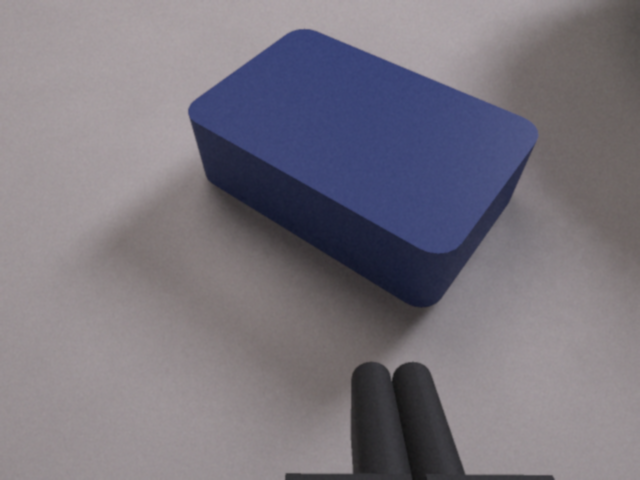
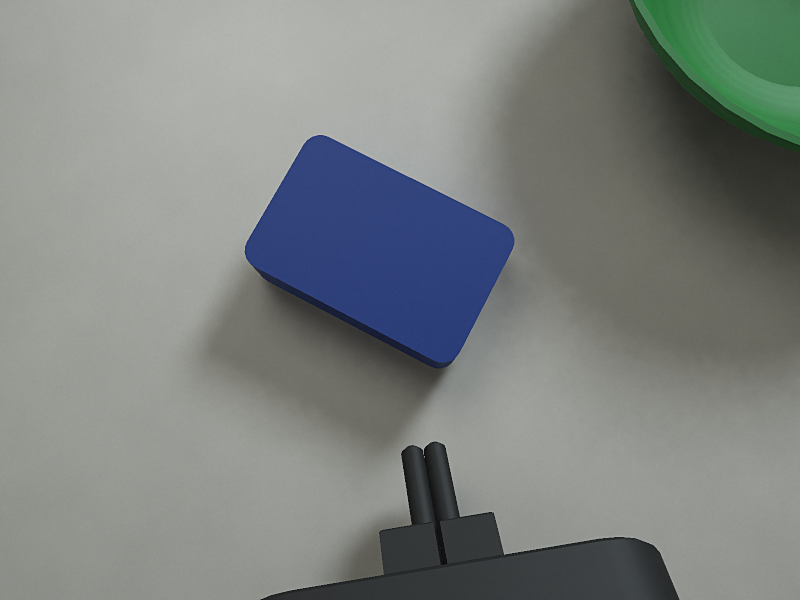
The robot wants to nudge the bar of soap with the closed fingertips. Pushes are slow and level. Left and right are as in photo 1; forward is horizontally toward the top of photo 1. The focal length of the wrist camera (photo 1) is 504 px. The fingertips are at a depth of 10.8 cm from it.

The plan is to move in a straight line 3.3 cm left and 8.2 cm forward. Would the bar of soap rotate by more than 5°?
Yes.

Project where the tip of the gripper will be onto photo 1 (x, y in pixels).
[262, 140]

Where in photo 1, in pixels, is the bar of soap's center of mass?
[356, 152]

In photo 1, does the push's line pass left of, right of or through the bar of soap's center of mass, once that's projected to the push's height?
Left of it
